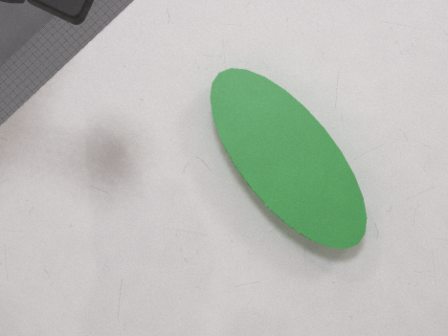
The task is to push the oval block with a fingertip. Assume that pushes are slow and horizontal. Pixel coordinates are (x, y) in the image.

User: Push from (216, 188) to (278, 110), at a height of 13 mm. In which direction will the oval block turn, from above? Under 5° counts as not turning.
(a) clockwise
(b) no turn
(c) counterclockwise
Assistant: a
